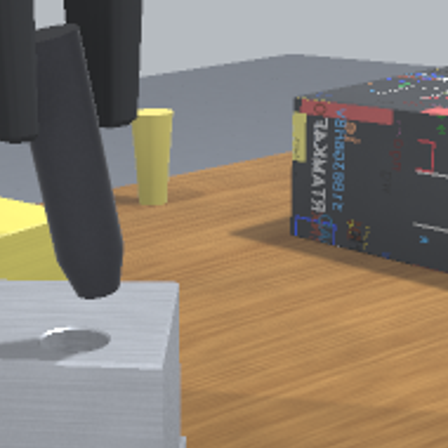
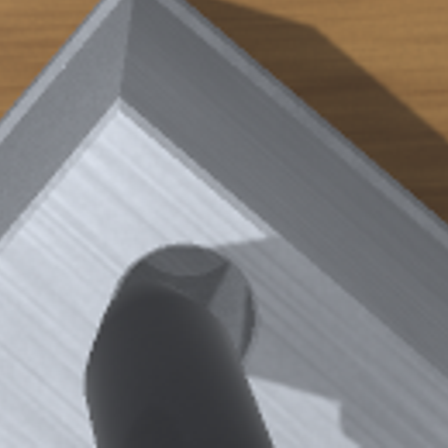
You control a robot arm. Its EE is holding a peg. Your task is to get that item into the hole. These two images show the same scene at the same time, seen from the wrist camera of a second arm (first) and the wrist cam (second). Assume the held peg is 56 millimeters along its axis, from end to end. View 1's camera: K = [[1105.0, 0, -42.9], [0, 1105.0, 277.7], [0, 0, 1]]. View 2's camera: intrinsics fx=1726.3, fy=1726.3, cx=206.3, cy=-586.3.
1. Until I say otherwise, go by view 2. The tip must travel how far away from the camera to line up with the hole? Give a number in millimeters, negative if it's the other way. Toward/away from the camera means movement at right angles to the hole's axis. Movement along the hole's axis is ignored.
5.0
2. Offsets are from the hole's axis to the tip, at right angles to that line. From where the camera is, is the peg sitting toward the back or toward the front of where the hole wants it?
front
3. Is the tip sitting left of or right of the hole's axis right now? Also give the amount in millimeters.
3.7 mm left
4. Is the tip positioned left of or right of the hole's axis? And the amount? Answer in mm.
3.7 mm left
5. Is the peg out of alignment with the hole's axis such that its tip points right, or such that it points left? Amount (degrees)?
11 degrees left
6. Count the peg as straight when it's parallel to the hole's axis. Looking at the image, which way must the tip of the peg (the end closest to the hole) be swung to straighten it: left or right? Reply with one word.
right
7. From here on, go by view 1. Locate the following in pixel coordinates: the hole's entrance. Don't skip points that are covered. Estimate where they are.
(74, 339)
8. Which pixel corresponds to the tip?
(98, 289)
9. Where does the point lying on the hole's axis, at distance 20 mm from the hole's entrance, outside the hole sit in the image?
(70, 253)
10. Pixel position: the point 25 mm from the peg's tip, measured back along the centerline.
(74, 180)
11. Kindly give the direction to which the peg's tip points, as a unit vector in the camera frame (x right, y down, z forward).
[0.24, 0.90, 0.36]
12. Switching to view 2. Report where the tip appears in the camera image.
(147, 328)
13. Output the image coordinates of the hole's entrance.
(183, 320)
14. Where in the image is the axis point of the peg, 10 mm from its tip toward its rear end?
(163, 382)
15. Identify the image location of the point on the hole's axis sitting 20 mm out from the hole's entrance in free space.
(180, 423)
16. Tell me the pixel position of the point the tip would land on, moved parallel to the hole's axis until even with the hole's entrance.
(151, 271)
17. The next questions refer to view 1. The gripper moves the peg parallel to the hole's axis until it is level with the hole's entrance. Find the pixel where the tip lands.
(99, 343)
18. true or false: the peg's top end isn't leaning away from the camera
true
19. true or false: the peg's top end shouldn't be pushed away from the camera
false
